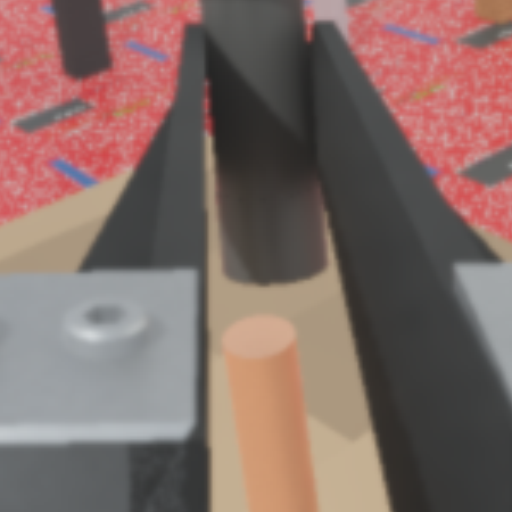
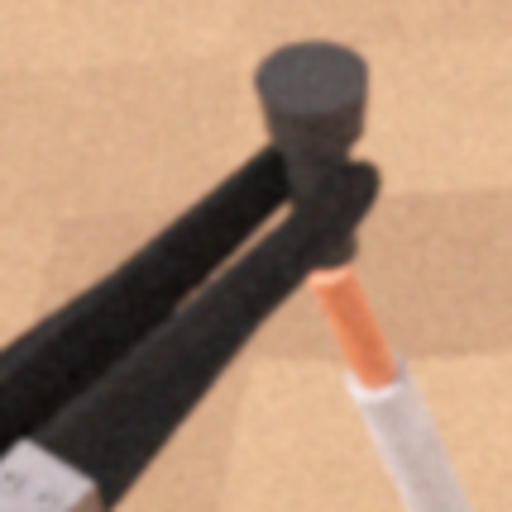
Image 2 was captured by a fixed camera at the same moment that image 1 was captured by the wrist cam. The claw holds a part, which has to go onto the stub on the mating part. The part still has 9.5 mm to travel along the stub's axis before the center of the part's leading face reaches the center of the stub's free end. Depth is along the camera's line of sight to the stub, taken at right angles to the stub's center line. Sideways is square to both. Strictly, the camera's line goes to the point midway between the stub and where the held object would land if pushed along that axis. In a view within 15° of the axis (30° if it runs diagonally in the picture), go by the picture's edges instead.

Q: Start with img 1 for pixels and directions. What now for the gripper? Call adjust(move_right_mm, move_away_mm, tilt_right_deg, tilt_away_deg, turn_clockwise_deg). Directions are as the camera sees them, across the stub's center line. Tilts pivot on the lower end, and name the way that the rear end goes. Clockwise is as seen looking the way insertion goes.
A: adjust(-3.3, 0.5, -3, -14, 0)
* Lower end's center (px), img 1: (275, 269)
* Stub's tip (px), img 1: (258, 336)
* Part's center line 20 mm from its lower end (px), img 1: (261, 112)
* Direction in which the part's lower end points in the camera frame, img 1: [0.09, 1.00, 0.04]
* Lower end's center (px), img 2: (325, 251)
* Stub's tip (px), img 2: (326, 267)
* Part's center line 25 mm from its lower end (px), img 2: (319, 169)
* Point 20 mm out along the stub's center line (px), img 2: (302, 216)
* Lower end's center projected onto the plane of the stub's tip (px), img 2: (337, 275)
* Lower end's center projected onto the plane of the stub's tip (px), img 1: (284, 335)
